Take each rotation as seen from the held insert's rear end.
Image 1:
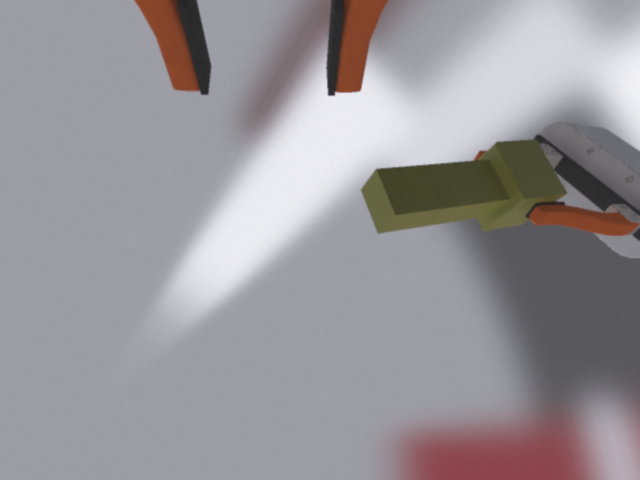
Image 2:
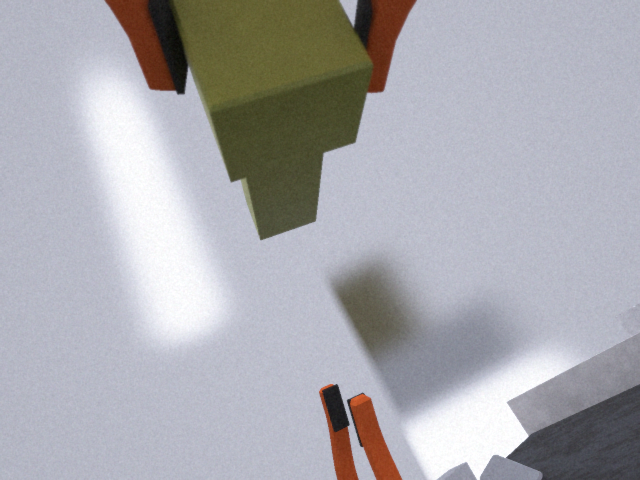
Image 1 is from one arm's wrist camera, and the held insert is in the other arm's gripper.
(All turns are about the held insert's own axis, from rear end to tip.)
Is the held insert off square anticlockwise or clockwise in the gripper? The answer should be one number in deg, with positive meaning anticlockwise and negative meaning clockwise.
20.0

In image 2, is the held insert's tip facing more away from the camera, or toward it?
Away

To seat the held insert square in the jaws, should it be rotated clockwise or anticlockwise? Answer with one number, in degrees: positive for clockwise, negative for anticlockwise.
20.0
